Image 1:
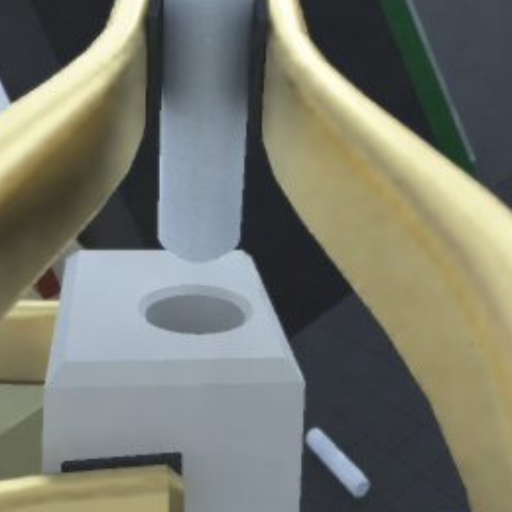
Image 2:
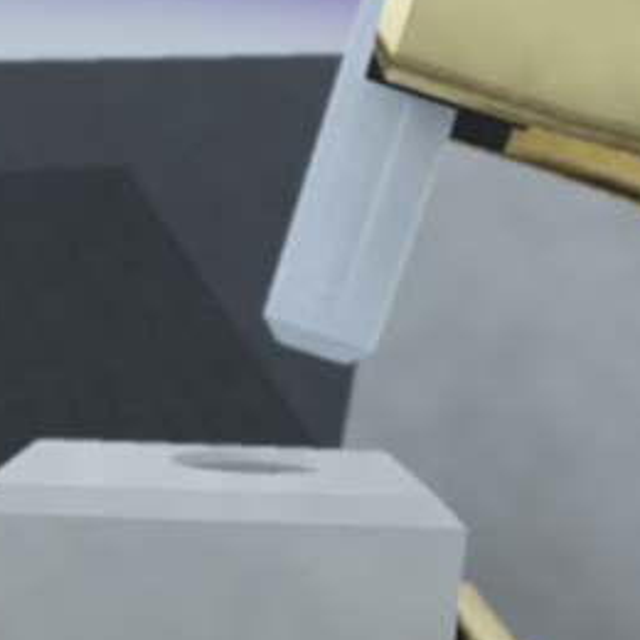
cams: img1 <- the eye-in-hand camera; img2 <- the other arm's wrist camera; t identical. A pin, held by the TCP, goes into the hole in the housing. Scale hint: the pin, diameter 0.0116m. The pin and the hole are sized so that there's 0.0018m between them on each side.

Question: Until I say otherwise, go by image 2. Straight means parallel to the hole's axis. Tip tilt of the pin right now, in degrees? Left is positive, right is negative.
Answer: +15°
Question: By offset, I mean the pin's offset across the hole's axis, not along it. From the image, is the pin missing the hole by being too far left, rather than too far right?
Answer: No
